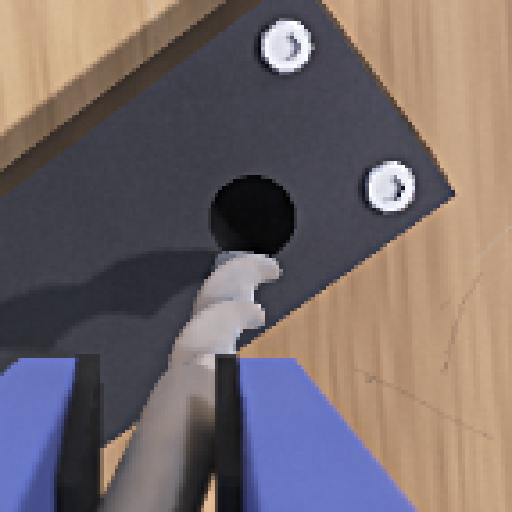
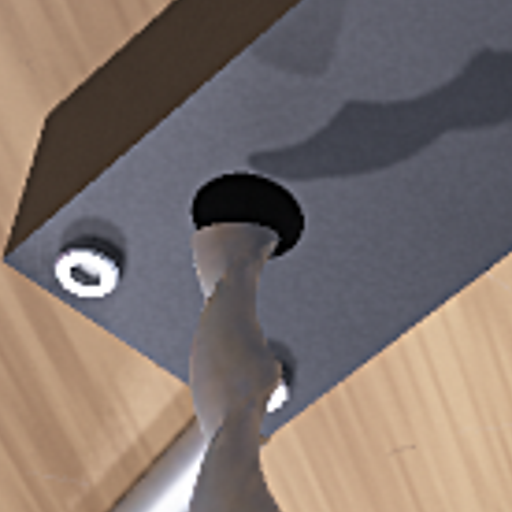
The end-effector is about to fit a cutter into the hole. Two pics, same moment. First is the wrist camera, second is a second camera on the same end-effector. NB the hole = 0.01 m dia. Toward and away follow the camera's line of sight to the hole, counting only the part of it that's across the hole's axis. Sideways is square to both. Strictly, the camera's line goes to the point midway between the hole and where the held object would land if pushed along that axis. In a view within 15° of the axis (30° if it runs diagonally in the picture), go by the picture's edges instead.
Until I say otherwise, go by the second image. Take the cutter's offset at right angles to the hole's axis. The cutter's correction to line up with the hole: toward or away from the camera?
Away
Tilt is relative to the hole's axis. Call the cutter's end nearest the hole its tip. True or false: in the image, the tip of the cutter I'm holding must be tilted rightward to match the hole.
True
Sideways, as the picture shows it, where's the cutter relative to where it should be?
Too far left
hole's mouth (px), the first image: (252, 218)
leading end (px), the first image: (247, 266)
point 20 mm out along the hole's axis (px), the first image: (256, 261)
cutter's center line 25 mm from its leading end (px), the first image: (223, 327)
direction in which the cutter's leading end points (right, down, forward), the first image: [0.12, -0.31, 0.94]
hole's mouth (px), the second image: (248, 217)
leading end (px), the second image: (235, 238)
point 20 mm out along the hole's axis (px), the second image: (222, 357)
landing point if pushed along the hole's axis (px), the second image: (245, 184)
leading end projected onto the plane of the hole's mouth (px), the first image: (246, 249)
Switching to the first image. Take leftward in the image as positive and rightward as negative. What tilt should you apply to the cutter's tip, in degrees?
7°
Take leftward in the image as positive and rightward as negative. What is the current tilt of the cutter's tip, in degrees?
-7°
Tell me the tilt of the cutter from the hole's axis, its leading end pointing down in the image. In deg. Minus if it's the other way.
0
